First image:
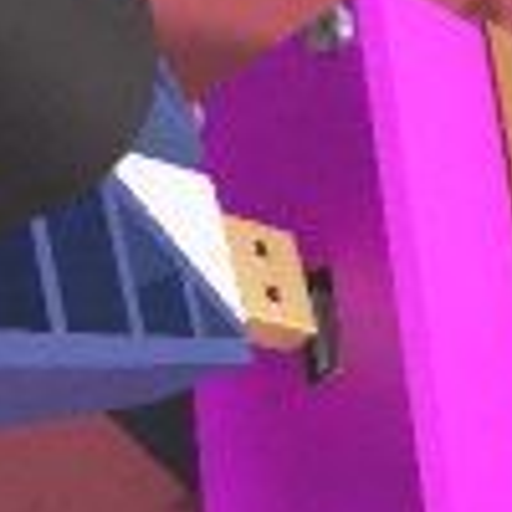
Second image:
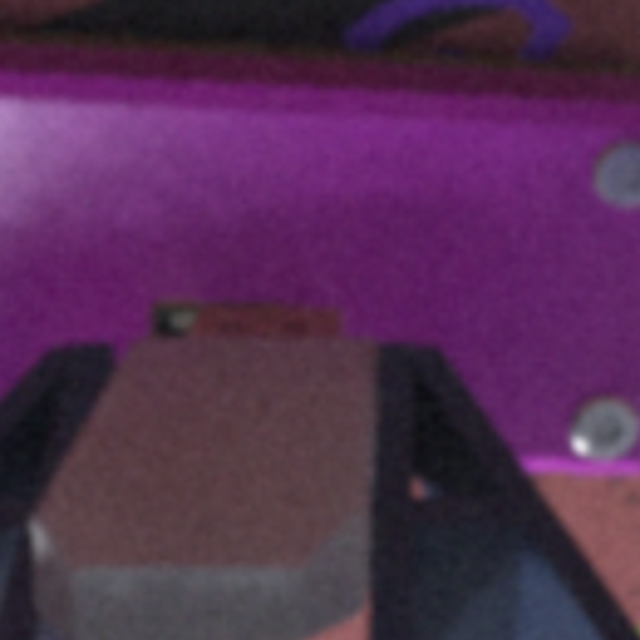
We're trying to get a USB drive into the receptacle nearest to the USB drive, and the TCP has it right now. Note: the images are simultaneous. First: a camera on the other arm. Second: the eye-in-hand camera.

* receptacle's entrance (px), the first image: (318, 324)
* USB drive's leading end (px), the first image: (291, 293)
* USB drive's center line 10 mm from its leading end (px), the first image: (221, 273)
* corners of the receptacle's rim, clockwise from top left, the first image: (296, 282), (329, 262), (342, 367), (307, 386)
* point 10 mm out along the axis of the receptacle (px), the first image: (248, 295)
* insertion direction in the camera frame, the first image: [0.76, 0.26, 0.60]
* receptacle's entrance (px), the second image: (228, 335)
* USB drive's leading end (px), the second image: (269, 333)
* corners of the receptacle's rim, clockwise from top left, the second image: (154, 304), (304, 308), (300, 365), (152, 362)
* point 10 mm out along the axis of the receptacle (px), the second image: (228, 374)
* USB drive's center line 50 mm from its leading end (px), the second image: (188, 606)
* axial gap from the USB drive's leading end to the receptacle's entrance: 3 mm
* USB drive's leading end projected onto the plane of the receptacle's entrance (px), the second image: (269, 324)
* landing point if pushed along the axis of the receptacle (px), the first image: (308, 300)

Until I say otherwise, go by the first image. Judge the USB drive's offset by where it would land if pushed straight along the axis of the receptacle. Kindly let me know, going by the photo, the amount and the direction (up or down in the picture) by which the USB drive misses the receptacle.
Up, 2 mm

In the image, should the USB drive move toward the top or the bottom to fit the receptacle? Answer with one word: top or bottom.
bottom

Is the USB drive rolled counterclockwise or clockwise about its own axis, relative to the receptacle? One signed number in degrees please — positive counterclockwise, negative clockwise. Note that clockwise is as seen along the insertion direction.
4

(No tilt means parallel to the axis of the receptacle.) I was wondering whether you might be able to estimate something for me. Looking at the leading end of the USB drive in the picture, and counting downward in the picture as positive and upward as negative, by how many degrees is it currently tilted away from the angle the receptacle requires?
-5°

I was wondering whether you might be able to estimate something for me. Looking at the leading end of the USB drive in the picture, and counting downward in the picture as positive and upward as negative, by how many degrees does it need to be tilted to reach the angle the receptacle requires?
+5°

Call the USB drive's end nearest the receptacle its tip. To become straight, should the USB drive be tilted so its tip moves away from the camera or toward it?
It should be tilted so its tip moves toward the camera.

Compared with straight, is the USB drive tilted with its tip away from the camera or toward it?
It's tilted with its tip away from the camera.

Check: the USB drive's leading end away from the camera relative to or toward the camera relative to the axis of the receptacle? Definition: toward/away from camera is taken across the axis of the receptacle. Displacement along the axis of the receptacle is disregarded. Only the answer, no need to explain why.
away

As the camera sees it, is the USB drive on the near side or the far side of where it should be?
the far side

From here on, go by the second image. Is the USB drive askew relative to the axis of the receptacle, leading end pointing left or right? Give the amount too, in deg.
right, 7°
